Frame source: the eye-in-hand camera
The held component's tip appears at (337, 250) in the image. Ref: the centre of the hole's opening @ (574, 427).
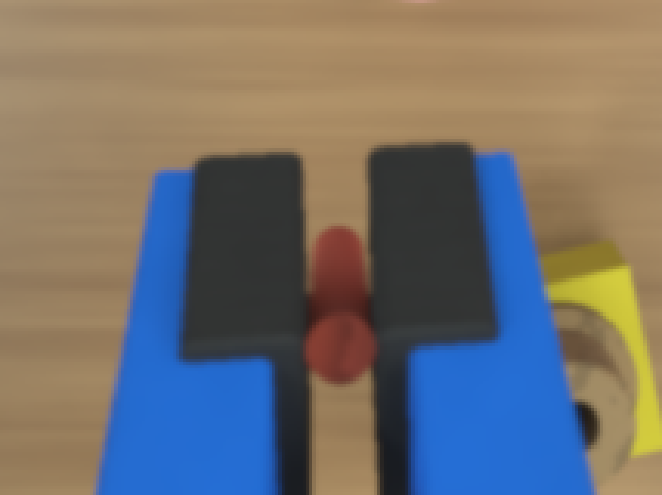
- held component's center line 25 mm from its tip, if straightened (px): (322, 292)
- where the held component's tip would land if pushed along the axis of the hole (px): (338, 248)
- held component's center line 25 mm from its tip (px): (339, 287)
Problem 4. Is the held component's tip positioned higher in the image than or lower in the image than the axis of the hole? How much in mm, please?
17.2 mm higher
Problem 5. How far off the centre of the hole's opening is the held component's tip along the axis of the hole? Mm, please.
Hard to tell when looking along the axis: probably 0 to 17 mm. A side view would help.
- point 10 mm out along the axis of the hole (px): (582, 452)
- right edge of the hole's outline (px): (600, 426)
